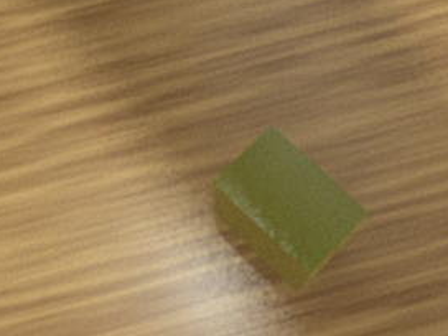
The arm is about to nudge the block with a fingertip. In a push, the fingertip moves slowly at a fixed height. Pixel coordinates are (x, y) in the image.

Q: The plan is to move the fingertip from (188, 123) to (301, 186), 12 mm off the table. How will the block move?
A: It slides, and turns clockwise by about 30° (seen from above).

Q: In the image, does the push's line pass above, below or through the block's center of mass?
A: Above it

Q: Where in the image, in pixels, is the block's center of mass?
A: (285, 213)

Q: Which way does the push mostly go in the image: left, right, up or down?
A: right
